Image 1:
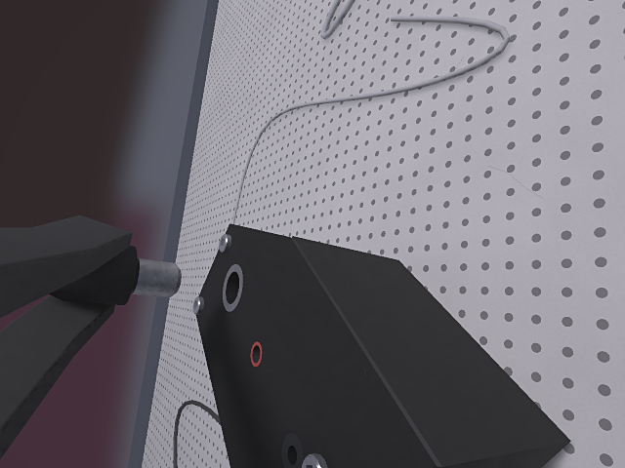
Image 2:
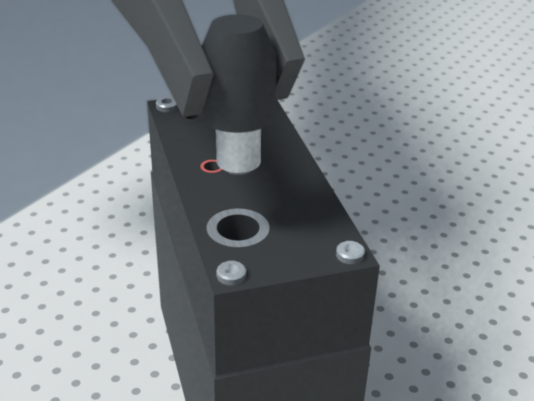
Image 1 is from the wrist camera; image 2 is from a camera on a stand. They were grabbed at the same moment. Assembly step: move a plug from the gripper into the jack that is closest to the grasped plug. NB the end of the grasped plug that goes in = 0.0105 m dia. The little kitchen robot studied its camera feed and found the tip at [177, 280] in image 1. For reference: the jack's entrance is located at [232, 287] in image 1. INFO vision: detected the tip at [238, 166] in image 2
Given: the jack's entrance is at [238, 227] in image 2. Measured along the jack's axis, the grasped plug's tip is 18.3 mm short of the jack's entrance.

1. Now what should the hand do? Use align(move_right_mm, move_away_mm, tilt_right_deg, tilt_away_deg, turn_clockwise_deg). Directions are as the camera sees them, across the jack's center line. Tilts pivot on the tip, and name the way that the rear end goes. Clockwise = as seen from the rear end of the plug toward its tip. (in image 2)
align(-0.2, 0.0, 1, -2, 0)
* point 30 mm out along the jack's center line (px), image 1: [137, 275]
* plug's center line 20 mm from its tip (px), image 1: [105, 272]
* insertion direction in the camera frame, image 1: [0.83, 0.18, 0.53]
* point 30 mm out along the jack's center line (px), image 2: [238, 124]
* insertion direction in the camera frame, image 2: [-0.02, 0.81, 0.58]
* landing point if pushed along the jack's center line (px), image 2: [238, 227]
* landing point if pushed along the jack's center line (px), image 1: [232, 288]
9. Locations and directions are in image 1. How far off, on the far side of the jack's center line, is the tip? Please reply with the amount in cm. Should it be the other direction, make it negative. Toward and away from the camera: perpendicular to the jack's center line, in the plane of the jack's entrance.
0.01
